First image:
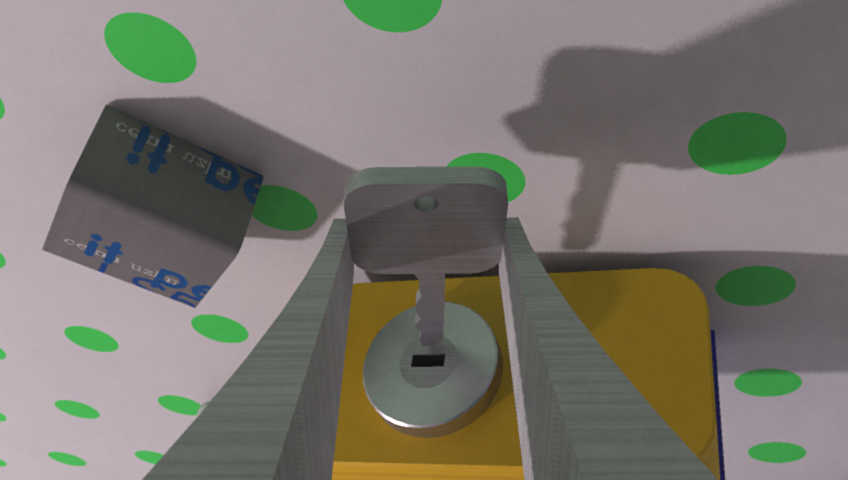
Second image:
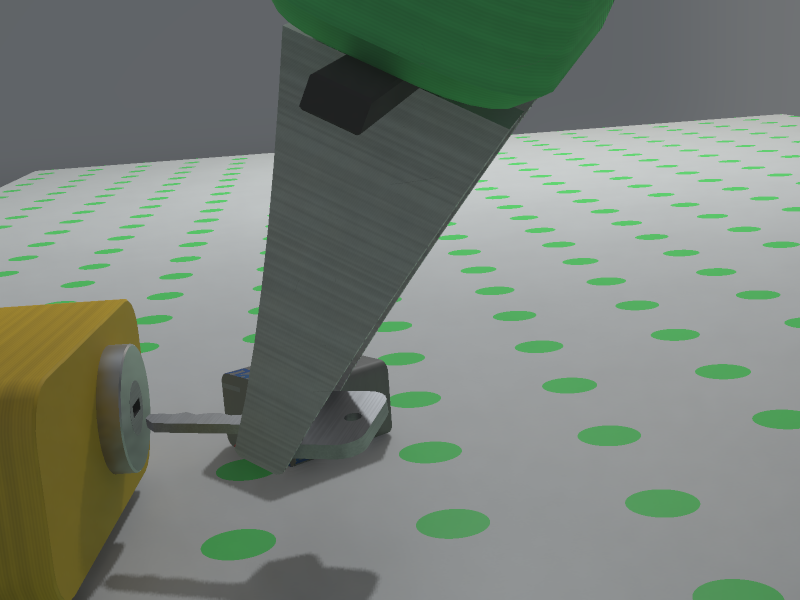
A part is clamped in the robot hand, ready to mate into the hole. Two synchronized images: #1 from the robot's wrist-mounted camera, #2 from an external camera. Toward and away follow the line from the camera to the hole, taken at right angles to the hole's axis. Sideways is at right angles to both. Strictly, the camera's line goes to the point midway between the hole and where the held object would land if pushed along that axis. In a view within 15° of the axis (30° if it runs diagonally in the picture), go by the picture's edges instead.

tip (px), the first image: [426, 340]
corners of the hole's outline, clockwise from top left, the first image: [412, 354], [445, 354], [443, 366], [410, 367]
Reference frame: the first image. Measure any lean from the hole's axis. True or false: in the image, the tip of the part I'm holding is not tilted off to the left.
False
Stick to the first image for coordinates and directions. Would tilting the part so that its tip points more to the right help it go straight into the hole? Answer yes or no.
yes
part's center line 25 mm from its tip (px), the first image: [426, 279]
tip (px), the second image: [148, 420]
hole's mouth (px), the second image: [136, 407]
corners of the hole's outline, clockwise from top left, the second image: [138, 397], [140, 408], [133, 418], [132, 406]
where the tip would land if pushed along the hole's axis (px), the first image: [430, 346]
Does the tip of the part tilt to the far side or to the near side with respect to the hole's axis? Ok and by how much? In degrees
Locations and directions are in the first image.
11 degrees to the far side
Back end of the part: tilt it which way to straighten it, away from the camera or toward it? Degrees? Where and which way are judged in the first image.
Away from the camera, 11°
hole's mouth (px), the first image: [428, 360]
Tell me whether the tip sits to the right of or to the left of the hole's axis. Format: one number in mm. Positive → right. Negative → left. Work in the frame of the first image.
2
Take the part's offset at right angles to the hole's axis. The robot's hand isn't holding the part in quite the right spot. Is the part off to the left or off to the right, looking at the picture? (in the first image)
It's off to the right.
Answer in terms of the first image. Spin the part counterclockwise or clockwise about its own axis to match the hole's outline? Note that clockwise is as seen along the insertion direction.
clockwise
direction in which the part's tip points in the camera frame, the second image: [-0.95, 0.02, 0.30]
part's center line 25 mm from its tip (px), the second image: [246, 422]
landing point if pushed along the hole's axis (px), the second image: [138, 421]
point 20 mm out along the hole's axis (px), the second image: [221, 401]
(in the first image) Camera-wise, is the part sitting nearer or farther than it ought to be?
farther
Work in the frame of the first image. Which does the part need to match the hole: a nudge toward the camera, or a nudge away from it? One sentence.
It needs a nudge toward the camera.
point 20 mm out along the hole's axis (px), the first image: [398, 312]
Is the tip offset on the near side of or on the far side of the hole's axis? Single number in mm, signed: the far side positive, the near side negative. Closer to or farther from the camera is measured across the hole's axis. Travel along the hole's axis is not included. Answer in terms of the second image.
1
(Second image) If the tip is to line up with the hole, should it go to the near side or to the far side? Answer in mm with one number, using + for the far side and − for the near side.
-1
